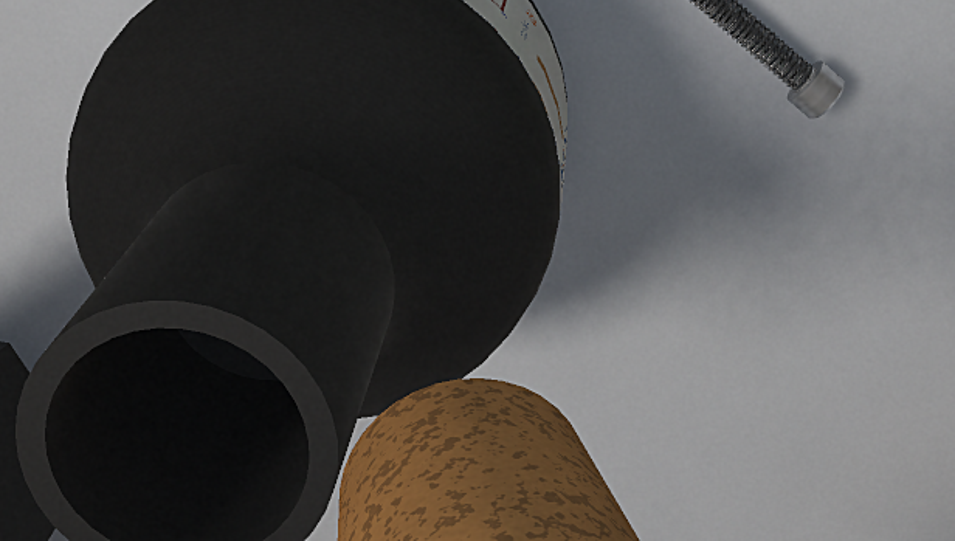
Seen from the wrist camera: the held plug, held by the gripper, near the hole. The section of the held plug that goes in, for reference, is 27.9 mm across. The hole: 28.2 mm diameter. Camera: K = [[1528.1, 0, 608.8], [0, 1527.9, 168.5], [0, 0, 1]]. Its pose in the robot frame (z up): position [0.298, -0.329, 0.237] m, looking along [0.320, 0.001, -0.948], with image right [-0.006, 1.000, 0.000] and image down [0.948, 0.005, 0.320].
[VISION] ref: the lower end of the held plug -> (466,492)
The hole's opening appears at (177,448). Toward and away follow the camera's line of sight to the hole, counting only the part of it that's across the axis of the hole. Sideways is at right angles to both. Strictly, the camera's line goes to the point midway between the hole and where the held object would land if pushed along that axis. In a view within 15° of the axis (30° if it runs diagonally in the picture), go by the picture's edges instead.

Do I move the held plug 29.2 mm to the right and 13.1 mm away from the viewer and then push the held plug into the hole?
No. That move goes the wrong way. Swing the held plug's tail end 11.5° to the left and 4.7° away from the viewer, pivoting on its tip. Shift the held plug 29.2 mm to the left and 13.1 mm away from the viewer. Then slide it straight in.
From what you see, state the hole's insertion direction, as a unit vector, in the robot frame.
[0.00, 0.00, -1.00]
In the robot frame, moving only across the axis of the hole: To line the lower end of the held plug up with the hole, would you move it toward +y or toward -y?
-y
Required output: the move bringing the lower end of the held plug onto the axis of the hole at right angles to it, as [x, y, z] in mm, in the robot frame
[2.1, -32.0, 0.0]
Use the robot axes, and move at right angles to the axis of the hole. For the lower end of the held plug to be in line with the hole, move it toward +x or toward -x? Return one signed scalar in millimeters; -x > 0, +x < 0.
-2.1
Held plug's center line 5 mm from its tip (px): (472,518)
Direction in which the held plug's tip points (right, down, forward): [-0.21, -0.31, 0.93]
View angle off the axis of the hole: 32.6°
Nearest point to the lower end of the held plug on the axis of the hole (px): (144,508)
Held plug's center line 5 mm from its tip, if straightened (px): (461,519)
